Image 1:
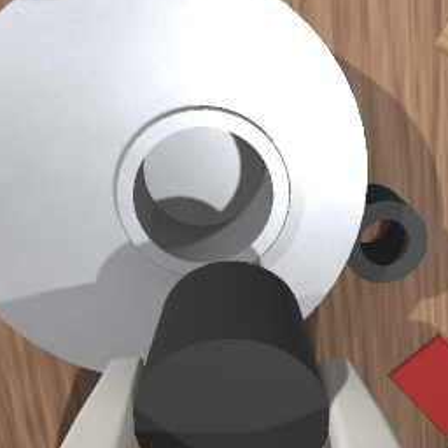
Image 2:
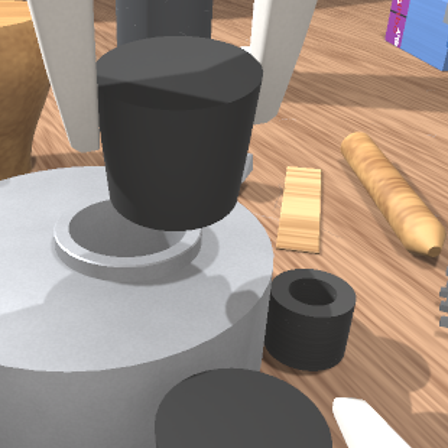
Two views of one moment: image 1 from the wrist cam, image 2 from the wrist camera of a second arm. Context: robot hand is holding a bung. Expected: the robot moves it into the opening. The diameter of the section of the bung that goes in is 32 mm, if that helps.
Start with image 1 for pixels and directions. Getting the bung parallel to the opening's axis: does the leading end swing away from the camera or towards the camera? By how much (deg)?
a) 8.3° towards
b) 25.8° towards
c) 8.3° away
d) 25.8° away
c
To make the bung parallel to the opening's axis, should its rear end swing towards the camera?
yes
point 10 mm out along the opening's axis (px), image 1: (203, 208)
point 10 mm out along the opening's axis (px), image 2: (126, 192)
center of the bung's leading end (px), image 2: (173, 190)
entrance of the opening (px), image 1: (203, 196)
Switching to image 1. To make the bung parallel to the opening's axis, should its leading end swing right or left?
left
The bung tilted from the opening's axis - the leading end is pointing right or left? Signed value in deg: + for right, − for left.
2.9
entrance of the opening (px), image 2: (127, 225)
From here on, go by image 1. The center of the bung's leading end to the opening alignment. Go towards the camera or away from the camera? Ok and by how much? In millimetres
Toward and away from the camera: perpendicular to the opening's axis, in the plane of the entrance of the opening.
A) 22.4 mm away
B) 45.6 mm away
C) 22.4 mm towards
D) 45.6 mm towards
C
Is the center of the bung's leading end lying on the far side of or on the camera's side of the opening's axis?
far side
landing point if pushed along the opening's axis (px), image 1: (227, 285)
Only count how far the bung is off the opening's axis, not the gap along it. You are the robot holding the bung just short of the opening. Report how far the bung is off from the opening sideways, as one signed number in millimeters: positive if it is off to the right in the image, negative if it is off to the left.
+4.4 mm
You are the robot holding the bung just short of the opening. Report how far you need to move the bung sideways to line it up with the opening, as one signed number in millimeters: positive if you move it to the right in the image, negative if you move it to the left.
-4.4 mm
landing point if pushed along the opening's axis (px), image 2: (171, 264)
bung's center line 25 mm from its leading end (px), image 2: (176, 91)
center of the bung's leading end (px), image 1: (231, 322)
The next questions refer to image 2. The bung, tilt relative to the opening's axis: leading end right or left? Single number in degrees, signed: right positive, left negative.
0.0
